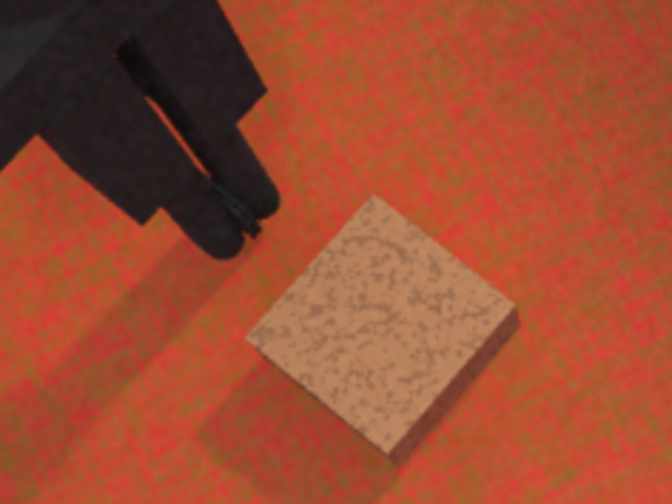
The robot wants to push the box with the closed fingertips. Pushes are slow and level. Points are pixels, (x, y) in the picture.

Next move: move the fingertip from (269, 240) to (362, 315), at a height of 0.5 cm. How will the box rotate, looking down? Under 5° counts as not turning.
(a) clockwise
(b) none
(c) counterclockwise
b

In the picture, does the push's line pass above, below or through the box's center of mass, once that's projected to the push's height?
Through it

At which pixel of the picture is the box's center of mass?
(386, 331)

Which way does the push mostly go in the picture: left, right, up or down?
right
